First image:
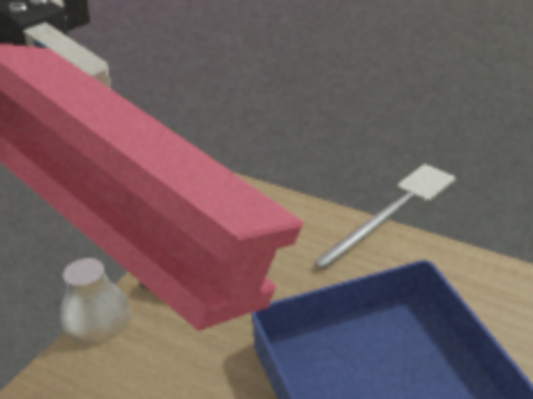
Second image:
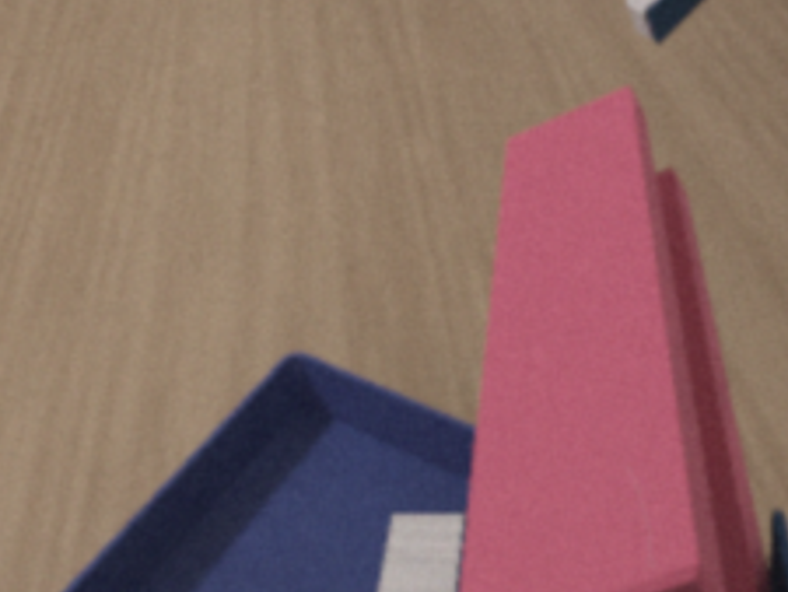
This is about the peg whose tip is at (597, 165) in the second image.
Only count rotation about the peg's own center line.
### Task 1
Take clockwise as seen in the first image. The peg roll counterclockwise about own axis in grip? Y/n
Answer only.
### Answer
No

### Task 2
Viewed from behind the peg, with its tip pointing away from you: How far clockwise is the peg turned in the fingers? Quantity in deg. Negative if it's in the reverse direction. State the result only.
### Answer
-25

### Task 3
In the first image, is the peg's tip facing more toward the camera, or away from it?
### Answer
Toward

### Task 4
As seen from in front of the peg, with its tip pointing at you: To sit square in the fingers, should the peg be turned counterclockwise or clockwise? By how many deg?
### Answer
Counterclockwise, 25°
